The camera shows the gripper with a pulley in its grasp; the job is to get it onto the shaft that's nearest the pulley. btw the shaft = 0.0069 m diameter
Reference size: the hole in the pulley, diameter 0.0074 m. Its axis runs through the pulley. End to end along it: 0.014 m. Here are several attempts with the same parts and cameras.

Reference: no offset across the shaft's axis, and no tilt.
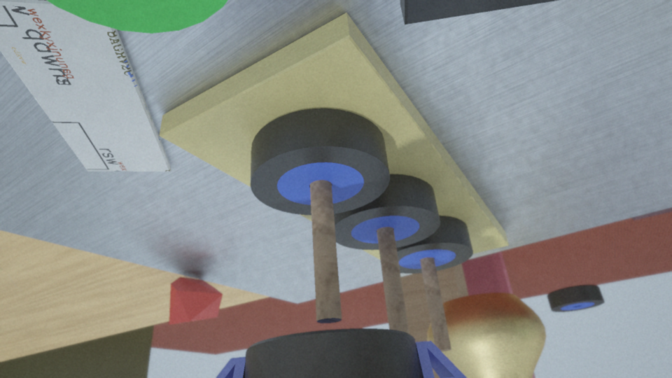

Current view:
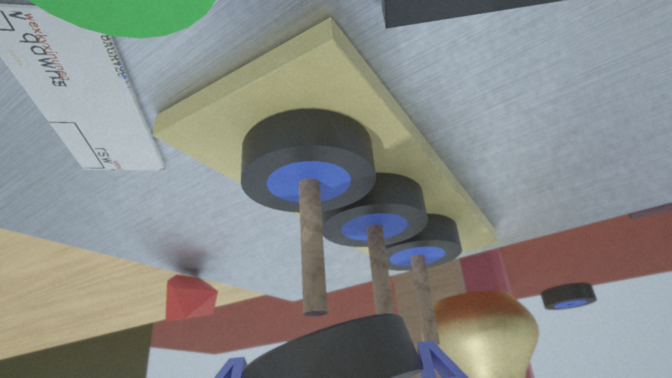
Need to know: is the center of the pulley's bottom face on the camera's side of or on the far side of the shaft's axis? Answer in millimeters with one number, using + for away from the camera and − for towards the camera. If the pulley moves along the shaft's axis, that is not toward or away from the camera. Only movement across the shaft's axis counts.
-3
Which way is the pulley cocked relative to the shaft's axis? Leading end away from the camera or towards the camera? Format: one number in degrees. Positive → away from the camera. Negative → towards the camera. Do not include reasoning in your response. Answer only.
1
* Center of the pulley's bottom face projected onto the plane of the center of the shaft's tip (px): (322, 310)
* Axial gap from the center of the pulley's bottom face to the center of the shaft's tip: 9 mm

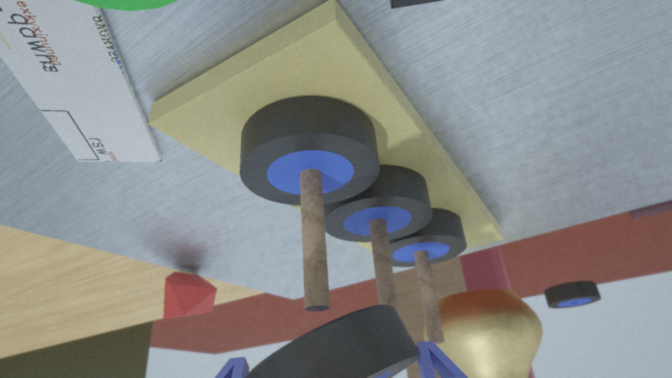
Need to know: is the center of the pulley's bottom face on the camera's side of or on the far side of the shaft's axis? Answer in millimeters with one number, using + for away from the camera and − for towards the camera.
2
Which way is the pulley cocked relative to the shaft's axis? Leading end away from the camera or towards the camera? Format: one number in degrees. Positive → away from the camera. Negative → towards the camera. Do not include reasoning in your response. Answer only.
3
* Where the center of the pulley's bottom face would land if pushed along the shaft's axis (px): (319, 310)
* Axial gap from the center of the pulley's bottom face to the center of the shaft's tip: 9 mm

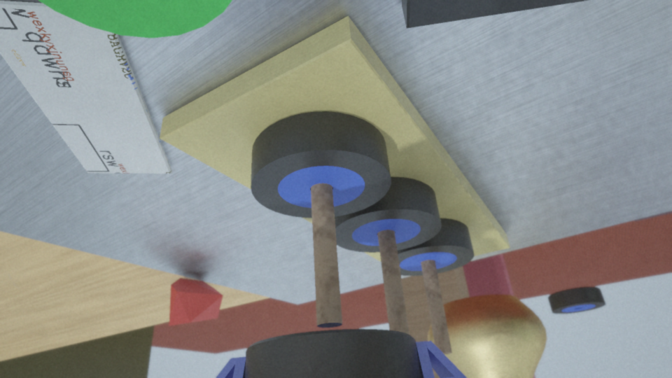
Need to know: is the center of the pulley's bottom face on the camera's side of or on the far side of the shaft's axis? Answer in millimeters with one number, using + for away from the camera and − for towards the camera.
0
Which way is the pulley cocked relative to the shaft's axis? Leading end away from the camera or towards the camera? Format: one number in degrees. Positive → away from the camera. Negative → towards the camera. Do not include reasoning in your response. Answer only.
0
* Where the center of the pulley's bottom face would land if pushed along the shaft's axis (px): (329, 325)
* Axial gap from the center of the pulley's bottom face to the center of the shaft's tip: 5 mm

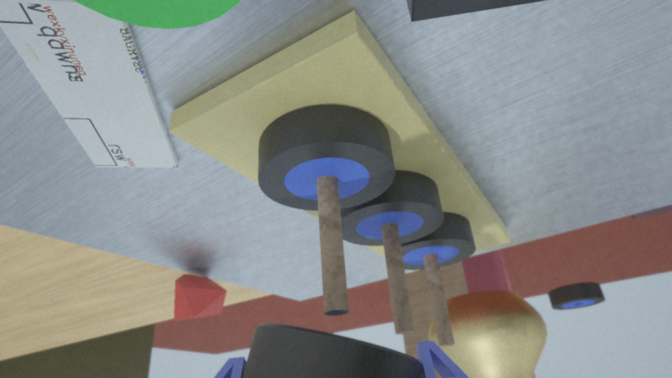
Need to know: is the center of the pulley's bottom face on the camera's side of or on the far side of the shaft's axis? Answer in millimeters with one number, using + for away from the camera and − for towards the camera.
-1
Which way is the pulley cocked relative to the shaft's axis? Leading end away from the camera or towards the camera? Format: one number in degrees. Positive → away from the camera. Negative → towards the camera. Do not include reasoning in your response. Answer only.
-3
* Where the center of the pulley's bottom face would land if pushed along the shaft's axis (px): (336, 311)
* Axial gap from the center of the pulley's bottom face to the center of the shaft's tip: 9 mm

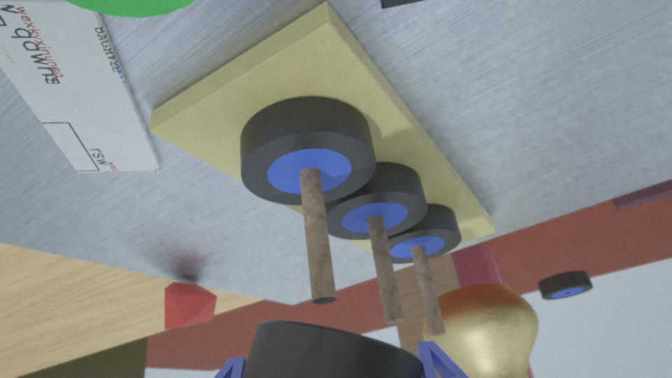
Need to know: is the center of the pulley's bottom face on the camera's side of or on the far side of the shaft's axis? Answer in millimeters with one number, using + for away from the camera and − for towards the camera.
0
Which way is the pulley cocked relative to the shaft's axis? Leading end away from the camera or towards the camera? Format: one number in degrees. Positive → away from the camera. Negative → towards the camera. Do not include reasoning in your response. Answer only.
-1
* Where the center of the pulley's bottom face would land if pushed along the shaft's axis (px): (332, 299)
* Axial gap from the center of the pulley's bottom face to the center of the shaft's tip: 12 mm

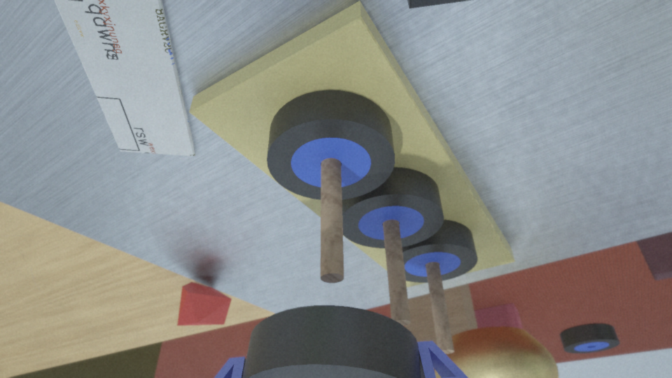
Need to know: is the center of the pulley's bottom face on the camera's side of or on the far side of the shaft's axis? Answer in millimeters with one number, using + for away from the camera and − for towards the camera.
1
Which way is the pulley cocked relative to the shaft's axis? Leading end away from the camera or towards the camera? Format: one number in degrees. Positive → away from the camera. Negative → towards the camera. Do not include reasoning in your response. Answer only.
8
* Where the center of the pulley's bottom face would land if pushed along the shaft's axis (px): (333, 280)
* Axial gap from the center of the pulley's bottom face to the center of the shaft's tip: 18 mm
